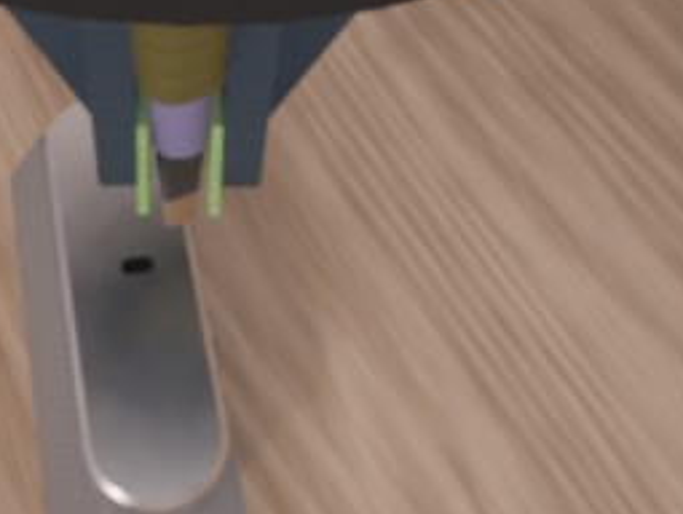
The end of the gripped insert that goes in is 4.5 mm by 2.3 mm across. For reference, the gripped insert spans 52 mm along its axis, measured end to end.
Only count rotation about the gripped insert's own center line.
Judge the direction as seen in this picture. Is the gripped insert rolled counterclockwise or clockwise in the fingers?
counterclockwise
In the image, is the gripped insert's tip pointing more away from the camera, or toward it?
away
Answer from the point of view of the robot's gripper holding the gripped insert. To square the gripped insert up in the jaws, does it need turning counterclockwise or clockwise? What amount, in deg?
clockwise, 24 deg
